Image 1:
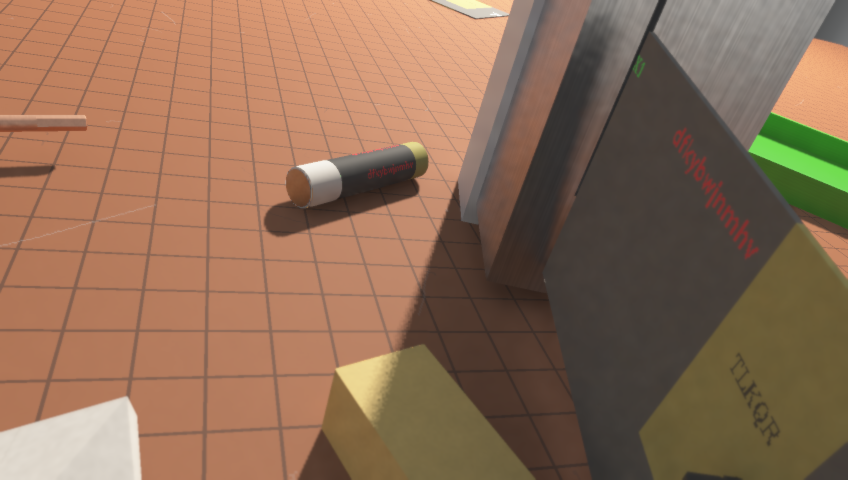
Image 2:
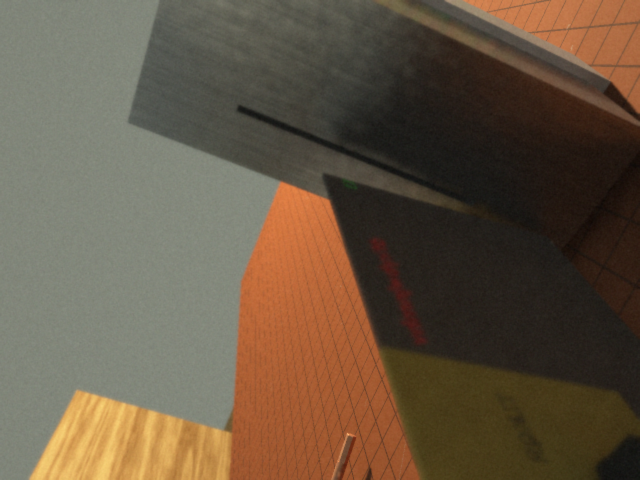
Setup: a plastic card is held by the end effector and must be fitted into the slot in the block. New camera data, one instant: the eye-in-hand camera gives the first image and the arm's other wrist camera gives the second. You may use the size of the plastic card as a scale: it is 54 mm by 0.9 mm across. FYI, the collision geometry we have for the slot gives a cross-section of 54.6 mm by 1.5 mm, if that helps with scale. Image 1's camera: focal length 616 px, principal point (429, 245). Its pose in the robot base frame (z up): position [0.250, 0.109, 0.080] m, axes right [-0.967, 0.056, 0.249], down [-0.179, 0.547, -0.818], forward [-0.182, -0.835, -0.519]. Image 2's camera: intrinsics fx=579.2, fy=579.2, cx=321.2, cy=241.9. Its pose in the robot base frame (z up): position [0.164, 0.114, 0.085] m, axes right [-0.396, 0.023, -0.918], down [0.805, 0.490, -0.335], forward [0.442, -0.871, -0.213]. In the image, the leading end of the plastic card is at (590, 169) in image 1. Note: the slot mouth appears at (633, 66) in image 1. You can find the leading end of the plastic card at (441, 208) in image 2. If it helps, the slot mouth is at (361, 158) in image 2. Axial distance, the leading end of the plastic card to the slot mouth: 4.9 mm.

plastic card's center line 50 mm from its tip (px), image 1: (676, 386)
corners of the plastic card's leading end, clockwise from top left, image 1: (645, 39), (650, 40), (548, 267), (544, 267)
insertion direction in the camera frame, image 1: [0.00, -0.54, 0.84]
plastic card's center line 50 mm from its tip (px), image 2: (556, 382)
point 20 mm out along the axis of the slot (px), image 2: (368, 204)
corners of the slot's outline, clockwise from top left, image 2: (242, 106), (472, 199), (469, 205), (240, 112)
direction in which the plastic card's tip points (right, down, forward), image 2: [-0.14, -0.53, 0.84]
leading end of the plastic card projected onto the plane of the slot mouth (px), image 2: (437, 197)
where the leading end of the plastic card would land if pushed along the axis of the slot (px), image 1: (584, 158)
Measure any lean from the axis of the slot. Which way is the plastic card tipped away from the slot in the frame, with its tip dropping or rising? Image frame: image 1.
rising
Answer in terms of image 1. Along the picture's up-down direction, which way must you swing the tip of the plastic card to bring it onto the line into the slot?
Downward
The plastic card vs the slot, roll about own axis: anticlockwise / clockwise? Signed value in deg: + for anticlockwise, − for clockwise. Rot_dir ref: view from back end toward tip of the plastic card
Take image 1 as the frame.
2.7
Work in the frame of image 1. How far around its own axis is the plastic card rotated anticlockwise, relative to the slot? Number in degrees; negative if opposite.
2.7
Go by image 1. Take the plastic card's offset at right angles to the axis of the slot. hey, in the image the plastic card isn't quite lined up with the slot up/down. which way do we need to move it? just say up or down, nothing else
up
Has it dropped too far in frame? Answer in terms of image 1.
Yes
